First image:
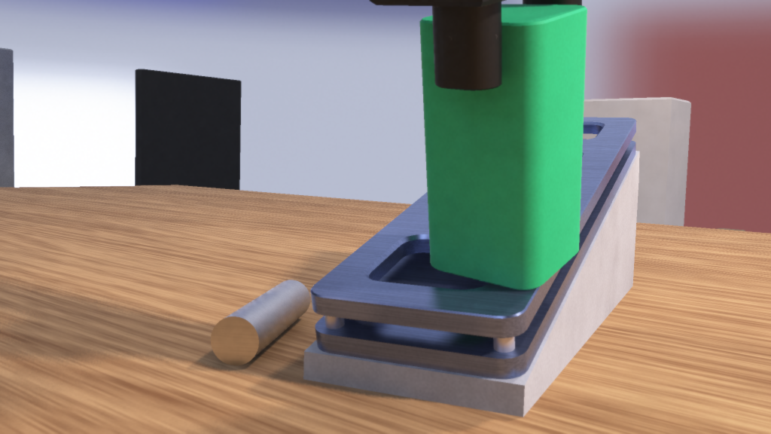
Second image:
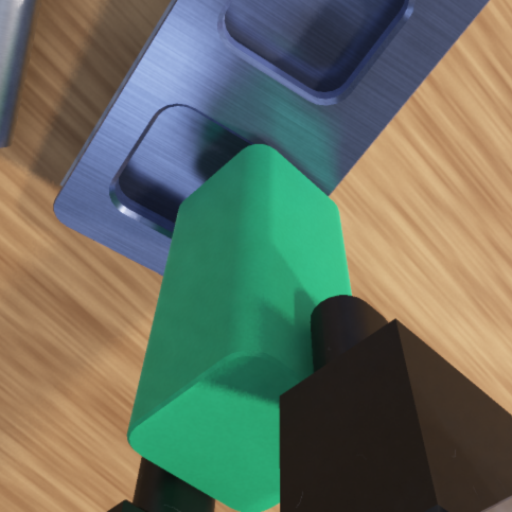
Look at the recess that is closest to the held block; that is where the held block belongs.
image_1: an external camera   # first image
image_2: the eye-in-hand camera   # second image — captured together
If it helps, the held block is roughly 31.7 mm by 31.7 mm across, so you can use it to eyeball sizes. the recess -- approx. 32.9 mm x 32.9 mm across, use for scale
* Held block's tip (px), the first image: [505, 257]
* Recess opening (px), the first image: [440, 259]
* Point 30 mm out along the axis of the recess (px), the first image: [434, 152]
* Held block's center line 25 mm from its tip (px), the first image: [504, 167]
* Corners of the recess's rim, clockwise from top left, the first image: [360, 277], [408, 234], [515, 242], [480, 289]
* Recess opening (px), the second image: [195, 184]
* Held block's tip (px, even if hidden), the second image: [259, 212]
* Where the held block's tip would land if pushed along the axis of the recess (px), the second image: [259, 210]
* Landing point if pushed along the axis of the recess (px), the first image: [505, 261]
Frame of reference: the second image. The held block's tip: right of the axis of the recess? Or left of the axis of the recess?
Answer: Right
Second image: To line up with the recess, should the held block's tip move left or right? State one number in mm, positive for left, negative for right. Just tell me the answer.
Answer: +16.8
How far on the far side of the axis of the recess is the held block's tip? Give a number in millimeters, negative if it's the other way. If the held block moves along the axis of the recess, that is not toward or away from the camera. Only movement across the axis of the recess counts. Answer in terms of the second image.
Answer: +4.8
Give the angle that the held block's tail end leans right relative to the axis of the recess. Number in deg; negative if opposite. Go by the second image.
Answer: +1
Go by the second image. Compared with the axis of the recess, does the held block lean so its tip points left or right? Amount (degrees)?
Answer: 1° left
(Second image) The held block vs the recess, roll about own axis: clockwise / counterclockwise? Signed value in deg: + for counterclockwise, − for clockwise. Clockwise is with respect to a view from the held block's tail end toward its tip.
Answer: -12
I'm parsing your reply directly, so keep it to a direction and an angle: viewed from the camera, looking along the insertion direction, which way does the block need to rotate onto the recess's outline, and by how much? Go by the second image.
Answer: counterclockwise 12°
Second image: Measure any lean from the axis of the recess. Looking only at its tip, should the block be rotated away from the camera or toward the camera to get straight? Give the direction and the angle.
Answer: Away from the camera, 3°
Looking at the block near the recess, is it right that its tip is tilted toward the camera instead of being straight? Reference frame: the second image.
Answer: Yes
